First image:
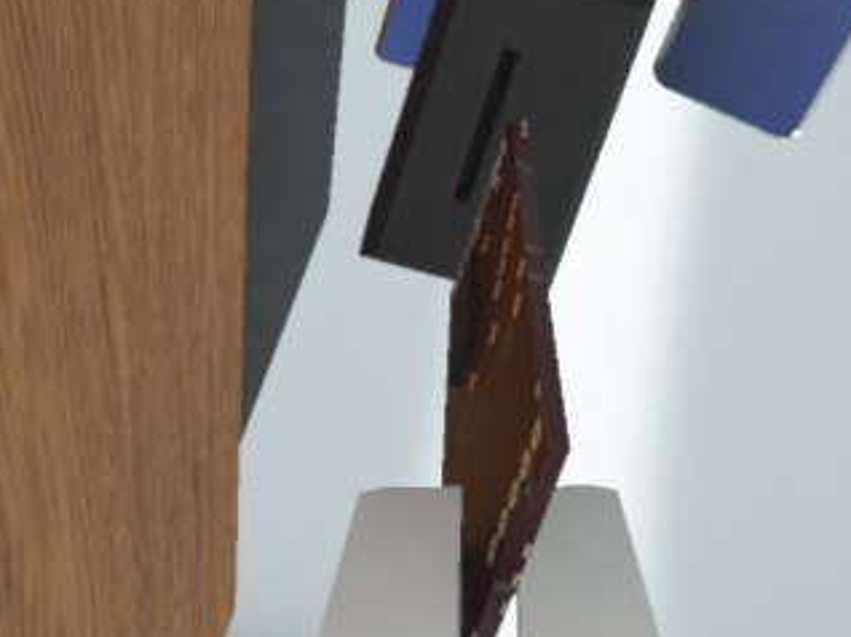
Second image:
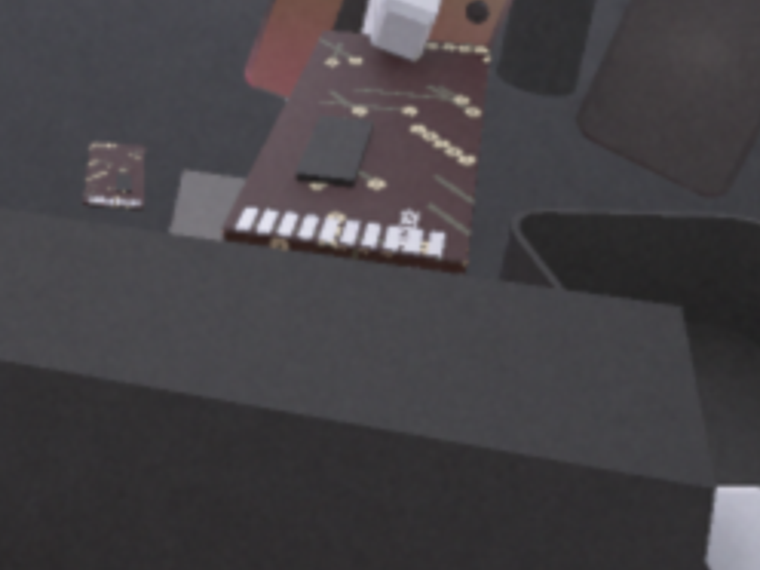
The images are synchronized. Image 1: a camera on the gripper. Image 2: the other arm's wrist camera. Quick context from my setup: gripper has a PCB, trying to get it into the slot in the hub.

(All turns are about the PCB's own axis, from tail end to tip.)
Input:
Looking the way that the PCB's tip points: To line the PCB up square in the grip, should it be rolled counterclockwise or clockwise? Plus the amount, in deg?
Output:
Counterclockwise, 18°

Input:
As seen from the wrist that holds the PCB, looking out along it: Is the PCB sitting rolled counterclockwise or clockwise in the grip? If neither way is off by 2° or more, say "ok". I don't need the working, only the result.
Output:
Clockwise

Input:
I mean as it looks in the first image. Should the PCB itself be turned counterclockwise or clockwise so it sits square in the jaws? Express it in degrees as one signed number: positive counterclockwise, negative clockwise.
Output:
18

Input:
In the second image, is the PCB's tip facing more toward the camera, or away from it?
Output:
Toward

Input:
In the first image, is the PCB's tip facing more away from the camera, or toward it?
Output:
Away
